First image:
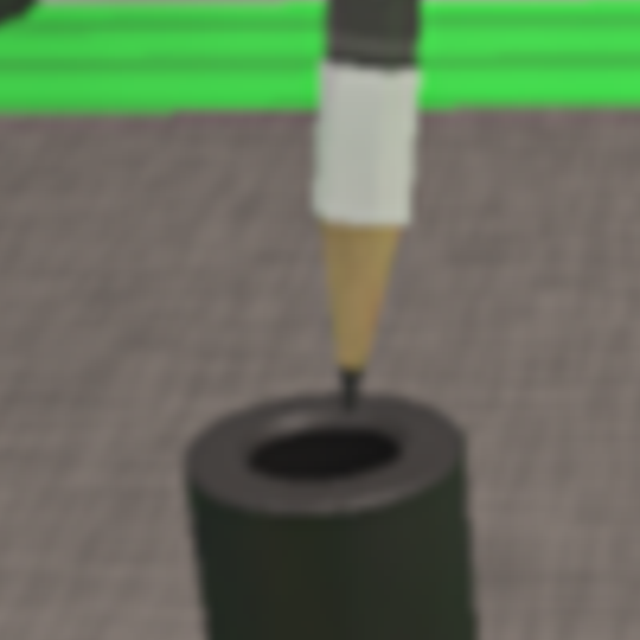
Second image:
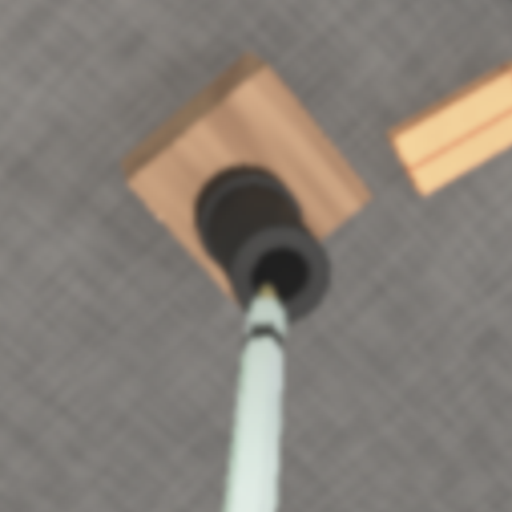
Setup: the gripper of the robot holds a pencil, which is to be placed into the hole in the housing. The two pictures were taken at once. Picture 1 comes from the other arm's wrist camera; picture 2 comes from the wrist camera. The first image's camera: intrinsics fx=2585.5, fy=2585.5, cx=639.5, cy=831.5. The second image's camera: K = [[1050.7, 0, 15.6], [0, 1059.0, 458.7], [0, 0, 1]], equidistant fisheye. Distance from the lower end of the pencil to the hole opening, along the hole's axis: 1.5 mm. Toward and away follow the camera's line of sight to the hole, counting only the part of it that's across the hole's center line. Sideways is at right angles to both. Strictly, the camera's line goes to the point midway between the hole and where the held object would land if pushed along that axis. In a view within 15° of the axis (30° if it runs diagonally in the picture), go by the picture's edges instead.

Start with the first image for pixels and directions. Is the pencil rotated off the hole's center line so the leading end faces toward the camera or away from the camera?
Toward
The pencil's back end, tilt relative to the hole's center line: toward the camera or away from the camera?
Away
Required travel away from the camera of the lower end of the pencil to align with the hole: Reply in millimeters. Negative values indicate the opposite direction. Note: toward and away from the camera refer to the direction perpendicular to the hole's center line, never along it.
-3
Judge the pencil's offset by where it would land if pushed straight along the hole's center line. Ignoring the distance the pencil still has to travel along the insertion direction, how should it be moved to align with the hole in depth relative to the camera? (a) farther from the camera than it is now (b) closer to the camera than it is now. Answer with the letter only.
b
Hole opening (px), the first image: (323, 445)
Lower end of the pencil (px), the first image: (348, 412)
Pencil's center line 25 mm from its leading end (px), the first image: (368, 87)
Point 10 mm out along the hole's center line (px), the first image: (311, 324)
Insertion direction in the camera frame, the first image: [0.03, 0.84, 0.54]
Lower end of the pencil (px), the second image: (267, 284)
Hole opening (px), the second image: (281, 276)
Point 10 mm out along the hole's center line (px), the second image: (291, 293)
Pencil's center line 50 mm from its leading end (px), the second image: (259, 398)
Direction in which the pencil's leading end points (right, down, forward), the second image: [0.24, -0.53, 0.81]
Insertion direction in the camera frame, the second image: [0.03, -0.50, 0.87]
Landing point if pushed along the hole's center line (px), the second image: (266, 281)
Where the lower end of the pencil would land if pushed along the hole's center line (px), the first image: (350, 429)
